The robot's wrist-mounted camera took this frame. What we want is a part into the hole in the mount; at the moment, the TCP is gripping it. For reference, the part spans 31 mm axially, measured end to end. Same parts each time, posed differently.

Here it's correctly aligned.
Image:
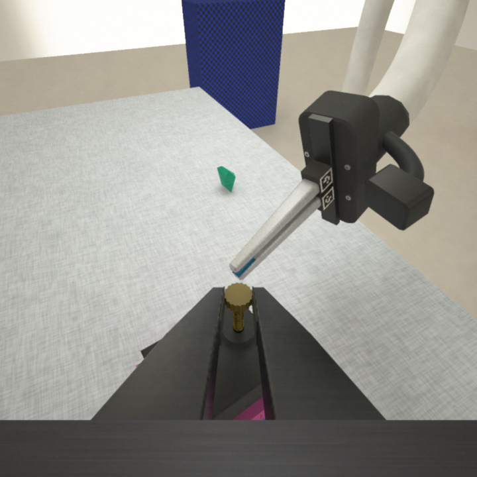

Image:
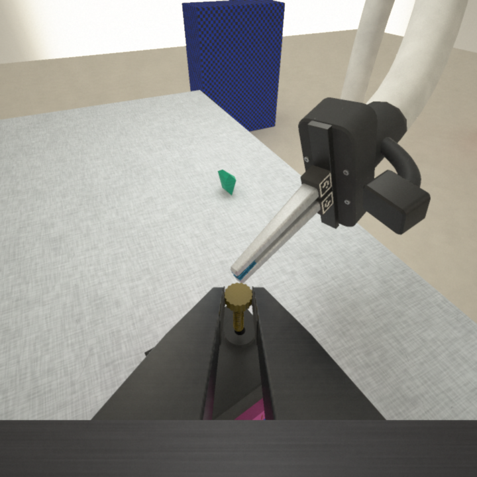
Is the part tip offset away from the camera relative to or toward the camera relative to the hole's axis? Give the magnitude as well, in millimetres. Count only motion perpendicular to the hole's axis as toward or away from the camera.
toward, 2 mm
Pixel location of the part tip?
(238, 326)
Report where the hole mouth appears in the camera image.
(239, 330)
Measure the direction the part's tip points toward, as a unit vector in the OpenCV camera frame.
[0.00, 0.73, 0.68]

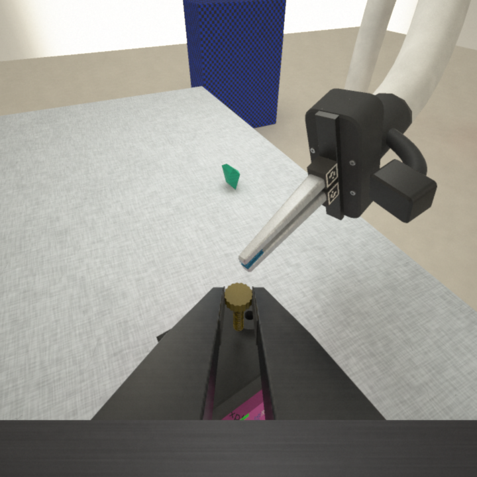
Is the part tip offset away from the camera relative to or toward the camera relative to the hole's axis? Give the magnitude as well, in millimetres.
toward, 9 mm
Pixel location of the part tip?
(238, 326)
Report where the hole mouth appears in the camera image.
(249, 315)
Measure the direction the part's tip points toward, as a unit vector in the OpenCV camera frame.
[0.00, 0.73, 0.69]

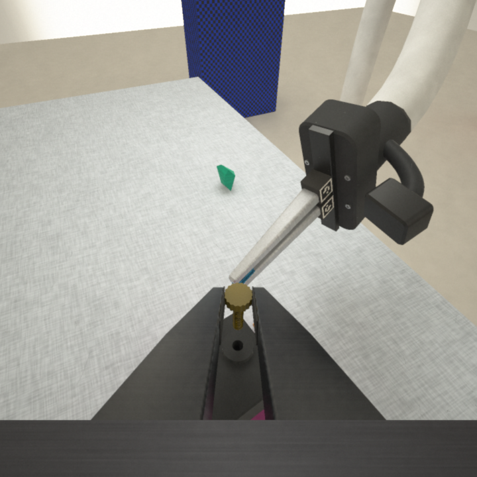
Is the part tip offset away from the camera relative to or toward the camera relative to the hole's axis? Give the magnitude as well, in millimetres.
away, 6 mm
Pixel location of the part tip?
(238, 325)
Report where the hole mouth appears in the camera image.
(237, 345)
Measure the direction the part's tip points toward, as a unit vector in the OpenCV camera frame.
[-0.01, 0.71, 0.70]

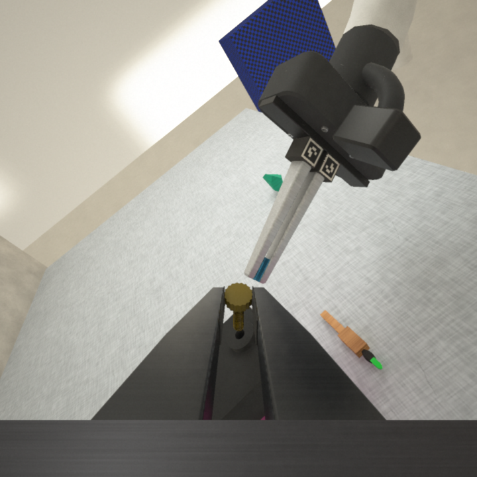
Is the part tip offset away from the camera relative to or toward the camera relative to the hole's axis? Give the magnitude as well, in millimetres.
toward, 3 mm
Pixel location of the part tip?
(238, 326)
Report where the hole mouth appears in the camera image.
(239, 334)
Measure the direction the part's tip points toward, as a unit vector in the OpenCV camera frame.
[0.00, 0.73, 0.69]

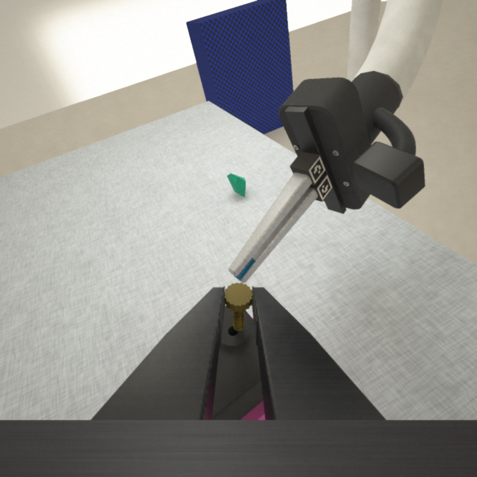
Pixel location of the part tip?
(238, 326)
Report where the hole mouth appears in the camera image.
(233, 330)
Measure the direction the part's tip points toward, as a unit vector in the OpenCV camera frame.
[0.00, 0.73, 0.69]

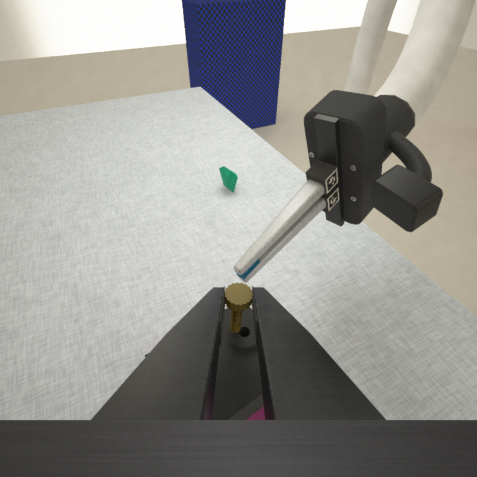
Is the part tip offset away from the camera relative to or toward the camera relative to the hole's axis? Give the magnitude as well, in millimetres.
away, 2 mm
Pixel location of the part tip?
(235, 328)
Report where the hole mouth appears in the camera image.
(244, 331)
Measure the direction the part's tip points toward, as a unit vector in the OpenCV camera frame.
[-0.07, 0.76, 0.65]
